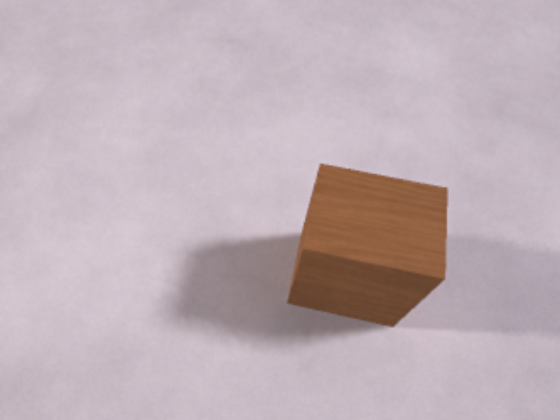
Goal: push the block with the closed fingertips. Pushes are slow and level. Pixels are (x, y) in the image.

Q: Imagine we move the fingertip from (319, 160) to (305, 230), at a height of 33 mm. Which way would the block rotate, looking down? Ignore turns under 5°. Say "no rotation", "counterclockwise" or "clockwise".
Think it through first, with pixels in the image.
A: In the image, it goes mostly down.
The center of mass is at (359, 251). Projected to the push's height, it's at (362, 245).
The push's line passes left of the center of mass.
Pushing down, left of the center of mass, turns it counterclockwise.
Answer: counterclockwise
